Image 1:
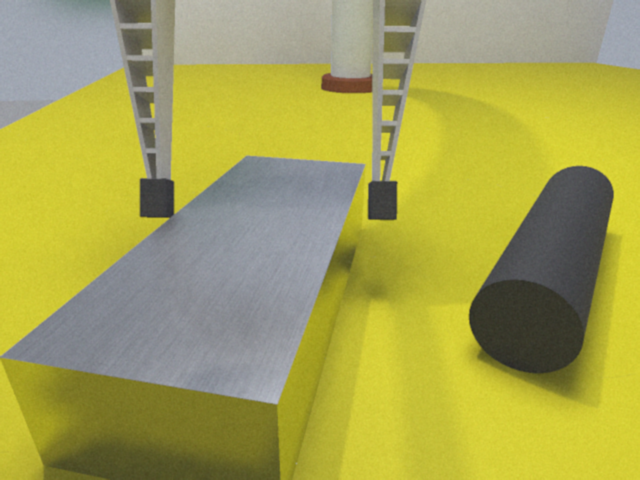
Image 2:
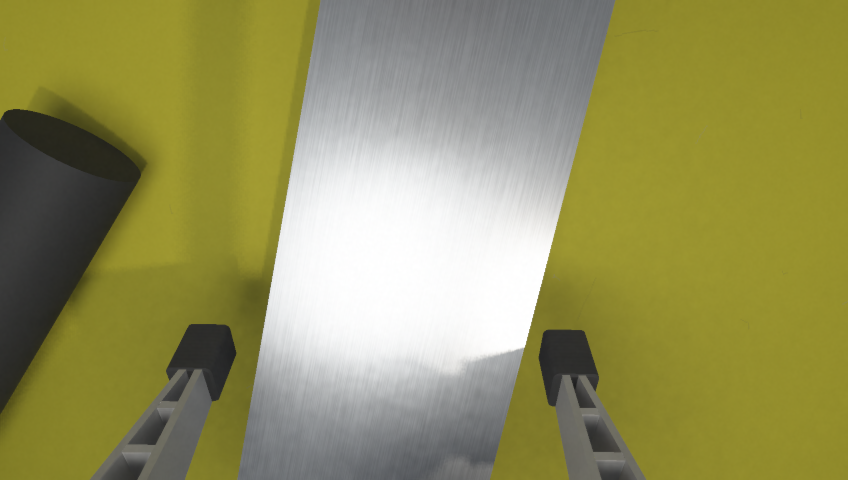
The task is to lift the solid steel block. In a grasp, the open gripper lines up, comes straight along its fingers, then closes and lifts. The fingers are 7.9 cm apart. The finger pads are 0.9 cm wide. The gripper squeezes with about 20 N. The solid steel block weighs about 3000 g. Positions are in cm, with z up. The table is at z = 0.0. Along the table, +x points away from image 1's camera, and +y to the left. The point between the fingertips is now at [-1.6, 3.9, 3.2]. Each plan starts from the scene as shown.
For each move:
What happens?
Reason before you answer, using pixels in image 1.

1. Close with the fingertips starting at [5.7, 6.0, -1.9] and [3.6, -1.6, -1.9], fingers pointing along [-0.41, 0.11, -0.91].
Open fingertips: [250, 246] and [381, 265]
Their height above the table: -1.9 cm
Way in: a finger hits the table at [244, 206].
Answer: A finger hits the table on the way in.

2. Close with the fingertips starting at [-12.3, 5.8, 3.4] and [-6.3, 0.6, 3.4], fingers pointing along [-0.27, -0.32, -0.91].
Open fingertips: [109, 450] and [359, 279]
Their height above the table: 3.4 cm
Way in: clear.
The fingers overlap it by 0.5 cm from their tips.
They meet a corner or a slope.
That's too steep for friction to hold.
Answer: It slips out of the fingers as they lift.
